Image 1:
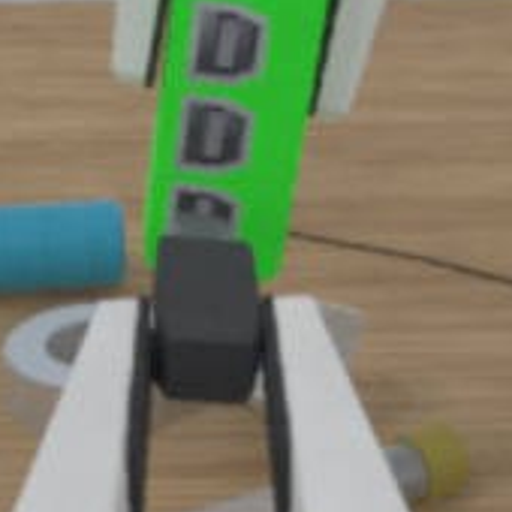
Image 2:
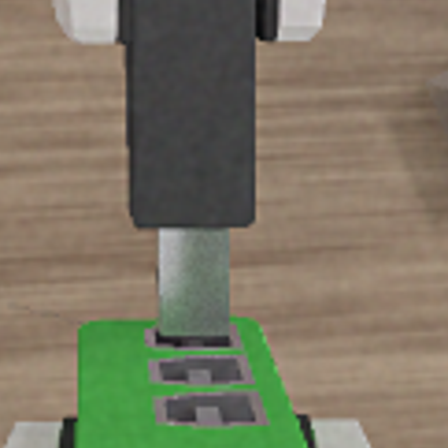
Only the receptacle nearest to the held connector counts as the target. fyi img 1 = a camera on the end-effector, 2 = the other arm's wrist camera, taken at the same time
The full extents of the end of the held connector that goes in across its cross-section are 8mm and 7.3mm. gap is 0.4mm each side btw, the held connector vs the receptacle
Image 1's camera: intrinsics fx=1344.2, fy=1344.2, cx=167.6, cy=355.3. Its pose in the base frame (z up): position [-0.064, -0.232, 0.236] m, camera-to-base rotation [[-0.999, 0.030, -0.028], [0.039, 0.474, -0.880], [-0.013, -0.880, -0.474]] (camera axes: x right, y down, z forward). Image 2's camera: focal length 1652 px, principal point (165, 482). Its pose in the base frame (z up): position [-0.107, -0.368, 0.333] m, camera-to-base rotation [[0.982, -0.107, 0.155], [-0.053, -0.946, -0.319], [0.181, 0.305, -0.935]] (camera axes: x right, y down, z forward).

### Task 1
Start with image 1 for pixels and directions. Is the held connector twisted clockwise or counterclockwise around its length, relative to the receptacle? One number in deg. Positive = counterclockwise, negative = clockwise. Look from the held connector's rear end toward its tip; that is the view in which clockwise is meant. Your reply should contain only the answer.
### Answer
+2
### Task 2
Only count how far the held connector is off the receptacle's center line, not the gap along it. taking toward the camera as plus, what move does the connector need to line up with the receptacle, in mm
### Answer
+2 mm
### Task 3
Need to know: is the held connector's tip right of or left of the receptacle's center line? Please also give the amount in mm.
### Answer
Left, 1 mm
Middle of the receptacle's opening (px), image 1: (202, 222)
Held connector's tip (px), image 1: (199, 238)
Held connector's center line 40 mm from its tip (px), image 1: (208, 363)
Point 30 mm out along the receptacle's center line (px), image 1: (209, 308)
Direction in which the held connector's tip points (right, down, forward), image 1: [-0.01, -0.44, 0.90]
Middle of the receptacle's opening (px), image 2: (192, 336)
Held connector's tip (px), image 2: (192, 329)
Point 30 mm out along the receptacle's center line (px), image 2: (189, 49)
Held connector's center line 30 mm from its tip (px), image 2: (189, 45)
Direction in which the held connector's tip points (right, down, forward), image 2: [0.02, 0.94, 0.34]
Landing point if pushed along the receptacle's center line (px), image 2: (192, 330)
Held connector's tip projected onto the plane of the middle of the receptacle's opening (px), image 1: (199, 238)
